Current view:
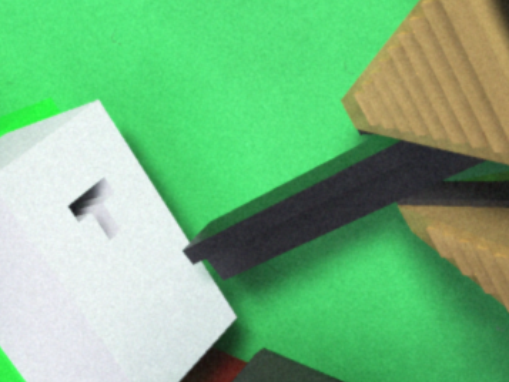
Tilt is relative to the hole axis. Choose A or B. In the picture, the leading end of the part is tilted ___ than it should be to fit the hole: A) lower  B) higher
A
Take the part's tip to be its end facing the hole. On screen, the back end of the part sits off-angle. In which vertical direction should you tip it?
Down
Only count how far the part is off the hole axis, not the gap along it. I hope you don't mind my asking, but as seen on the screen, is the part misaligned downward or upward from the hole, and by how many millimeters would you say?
Downward, 10.2 mm
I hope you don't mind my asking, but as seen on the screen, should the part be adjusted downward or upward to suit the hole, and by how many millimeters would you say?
Upward, 10.2 mm
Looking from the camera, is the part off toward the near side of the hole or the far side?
Far side
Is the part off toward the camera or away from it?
away
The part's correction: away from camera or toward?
Toward the camera.
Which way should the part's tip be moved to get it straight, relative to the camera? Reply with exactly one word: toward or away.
away
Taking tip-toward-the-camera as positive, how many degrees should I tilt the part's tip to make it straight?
-2 degrees
